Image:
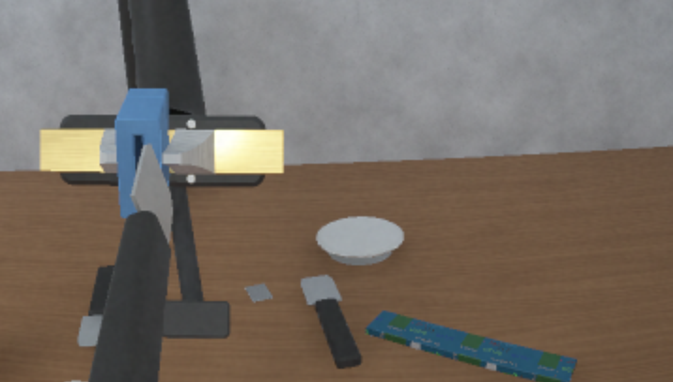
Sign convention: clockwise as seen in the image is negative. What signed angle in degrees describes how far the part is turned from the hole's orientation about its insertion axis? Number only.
18
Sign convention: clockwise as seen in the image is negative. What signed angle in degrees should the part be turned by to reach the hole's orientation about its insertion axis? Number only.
-18
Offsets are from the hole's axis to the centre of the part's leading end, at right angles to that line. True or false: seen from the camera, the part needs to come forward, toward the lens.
False
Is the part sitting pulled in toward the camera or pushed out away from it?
Pulled in toward the camera, 11.7 mm.
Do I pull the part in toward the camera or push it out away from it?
Push it out away from the camera, 11.7 mm.
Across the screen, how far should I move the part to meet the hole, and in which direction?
7.5 mm to the left
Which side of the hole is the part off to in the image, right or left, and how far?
Right, 7.5 mm
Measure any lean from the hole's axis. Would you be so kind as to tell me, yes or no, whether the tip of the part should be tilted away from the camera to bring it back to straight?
Yes
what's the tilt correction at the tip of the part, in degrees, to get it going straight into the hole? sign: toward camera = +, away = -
-2°
